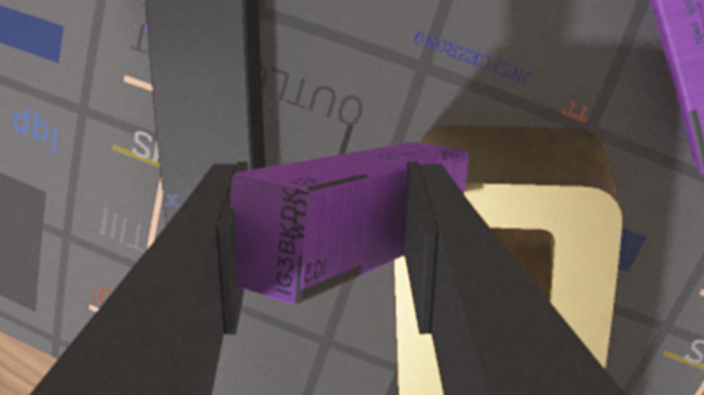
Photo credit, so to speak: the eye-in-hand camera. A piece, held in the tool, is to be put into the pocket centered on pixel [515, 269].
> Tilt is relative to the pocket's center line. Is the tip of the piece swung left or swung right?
It's swung right.

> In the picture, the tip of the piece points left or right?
right

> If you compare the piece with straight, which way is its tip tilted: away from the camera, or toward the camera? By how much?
Away from the camera, 12.3 degrees

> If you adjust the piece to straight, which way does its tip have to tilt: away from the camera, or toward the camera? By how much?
Toward the camera, 12.3 degrees

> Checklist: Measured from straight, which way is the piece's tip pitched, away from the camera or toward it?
The tip is pitched 12.3° away from the camera.

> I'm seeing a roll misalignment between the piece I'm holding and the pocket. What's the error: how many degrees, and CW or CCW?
4.1° CW

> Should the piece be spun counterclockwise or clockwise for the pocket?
Counterclockwise

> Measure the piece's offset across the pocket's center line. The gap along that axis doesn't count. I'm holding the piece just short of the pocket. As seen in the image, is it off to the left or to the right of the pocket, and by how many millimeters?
To the left, 19.0 mm

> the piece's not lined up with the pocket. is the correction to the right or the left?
to the right

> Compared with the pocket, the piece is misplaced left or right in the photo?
Left

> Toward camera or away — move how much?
18.5 mm away from the camera.

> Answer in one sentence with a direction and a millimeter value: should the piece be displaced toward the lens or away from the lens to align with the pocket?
It should be displaced 18.5 mm away from the lens.

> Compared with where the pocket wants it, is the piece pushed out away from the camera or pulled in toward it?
Pulled in
